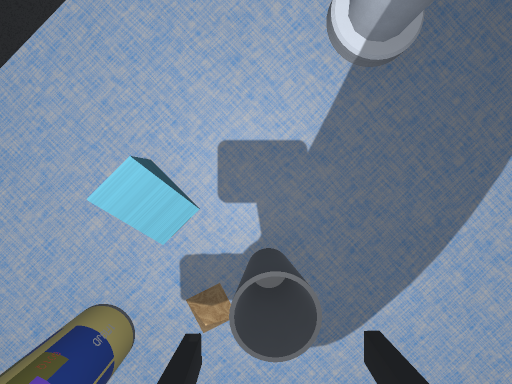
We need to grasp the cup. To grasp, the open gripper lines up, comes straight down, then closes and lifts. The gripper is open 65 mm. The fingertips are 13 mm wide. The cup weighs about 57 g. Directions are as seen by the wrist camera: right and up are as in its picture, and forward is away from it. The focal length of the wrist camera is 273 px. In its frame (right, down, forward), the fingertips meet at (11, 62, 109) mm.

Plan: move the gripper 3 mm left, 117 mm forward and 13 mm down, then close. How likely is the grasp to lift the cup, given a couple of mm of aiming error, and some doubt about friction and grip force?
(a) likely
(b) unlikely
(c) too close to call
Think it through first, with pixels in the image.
Open fingertips: (225, 284) and (303, 282)
Their height above the table: 63 mm
Way in: a finger hits the cup at (314, 303).
Answer: b
